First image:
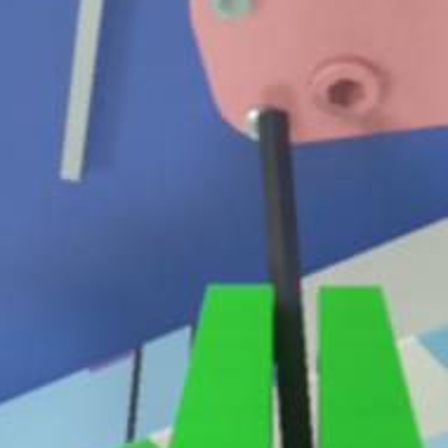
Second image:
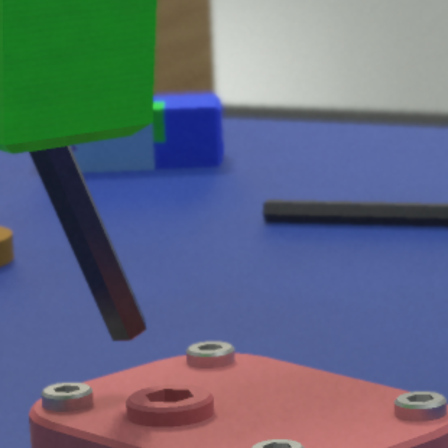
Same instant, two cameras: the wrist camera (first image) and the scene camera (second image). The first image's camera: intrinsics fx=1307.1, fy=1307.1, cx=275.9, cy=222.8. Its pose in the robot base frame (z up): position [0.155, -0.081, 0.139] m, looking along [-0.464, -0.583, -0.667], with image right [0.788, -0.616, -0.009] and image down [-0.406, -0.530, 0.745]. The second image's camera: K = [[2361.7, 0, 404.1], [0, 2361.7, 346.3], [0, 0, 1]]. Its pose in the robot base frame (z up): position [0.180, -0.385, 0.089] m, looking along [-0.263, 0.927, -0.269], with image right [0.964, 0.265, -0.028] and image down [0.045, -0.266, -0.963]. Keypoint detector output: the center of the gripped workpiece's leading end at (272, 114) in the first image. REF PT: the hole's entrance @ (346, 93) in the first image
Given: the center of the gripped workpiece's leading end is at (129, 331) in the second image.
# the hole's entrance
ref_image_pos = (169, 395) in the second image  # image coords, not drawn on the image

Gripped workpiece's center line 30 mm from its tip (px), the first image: (290, 360)
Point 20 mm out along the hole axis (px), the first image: (350, 214)
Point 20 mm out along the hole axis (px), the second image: (158, 202)
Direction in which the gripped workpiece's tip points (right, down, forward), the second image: [0.29, 0.80, 0.53]
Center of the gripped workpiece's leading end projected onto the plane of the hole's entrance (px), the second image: (132, 375)
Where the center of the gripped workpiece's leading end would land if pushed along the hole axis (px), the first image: (273, 87)

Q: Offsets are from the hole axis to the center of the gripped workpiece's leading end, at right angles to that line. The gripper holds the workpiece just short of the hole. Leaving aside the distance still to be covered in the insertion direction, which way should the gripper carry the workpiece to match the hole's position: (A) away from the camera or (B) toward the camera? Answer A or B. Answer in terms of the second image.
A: B

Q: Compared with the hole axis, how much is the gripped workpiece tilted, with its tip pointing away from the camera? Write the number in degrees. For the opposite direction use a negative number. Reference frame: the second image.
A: 16

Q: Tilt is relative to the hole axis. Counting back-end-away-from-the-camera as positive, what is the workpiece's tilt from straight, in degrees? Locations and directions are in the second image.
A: -16 degrees

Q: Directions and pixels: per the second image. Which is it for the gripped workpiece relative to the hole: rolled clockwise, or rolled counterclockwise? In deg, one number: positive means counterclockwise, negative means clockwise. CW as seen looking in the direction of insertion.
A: -10

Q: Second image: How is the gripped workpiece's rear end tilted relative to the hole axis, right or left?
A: Left

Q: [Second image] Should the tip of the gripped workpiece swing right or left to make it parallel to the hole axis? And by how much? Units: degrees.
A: Left, 17°

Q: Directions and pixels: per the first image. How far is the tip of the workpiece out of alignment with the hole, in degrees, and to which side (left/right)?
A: 4 degrees, left
